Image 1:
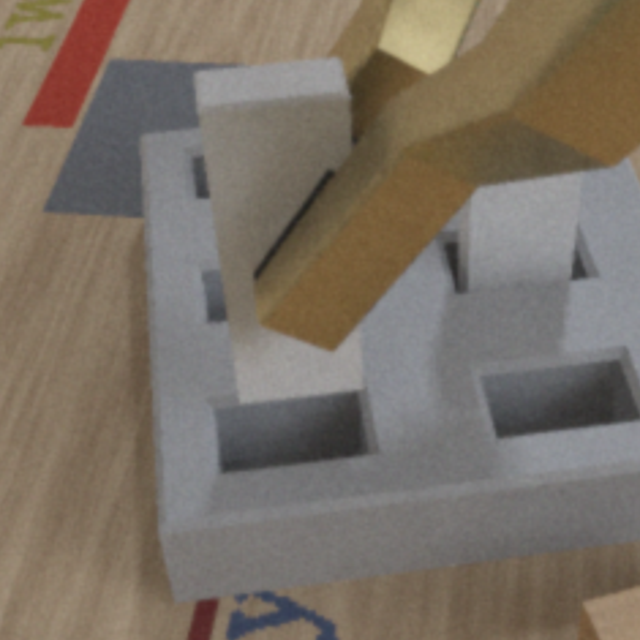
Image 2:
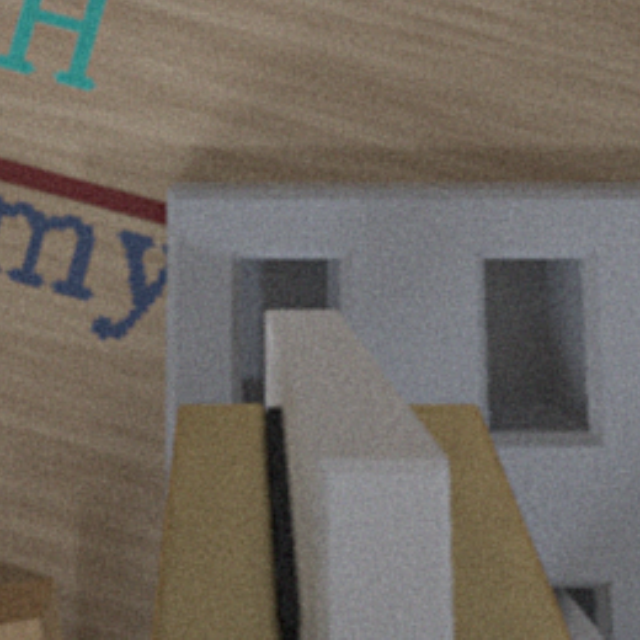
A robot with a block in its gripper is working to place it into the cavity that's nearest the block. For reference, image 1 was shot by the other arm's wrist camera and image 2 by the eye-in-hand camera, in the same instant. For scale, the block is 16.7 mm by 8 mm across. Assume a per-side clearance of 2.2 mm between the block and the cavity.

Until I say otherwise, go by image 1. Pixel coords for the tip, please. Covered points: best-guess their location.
(298, 378)
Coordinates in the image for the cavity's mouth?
(289, 425)
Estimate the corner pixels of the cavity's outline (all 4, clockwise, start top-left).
(212, 403), (357, 385), (369, 448), (218, 467)
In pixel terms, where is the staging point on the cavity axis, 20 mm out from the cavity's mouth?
(278, 322)
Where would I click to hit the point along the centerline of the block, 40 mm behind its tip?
(275, 136)
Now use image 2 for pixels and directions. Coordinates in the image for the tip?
(301, 384)
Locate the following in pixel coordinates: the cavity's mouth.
(292, 347)
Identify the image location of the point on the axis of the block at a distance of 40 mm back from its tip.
(364, 551)
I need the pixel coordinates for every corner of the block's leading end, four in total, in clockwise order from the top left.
(270, 314), (330, 314), (332, 455), (271, 455)
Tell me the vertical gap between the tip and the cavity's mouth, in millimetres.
9 mm
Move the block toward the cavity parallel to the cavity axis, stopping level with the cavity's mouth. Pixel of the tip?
(293, 363)
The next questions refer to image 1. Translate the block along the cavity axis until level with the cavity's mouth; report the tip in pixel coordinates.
(303, 423)
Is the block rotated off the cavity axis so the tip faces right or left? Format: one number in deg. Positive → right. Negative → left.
0
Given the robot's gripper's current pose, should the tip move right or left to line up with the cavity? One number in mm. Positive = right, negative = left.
-2
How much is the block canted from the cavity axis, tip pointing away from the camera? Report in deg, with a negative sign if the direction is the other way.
0
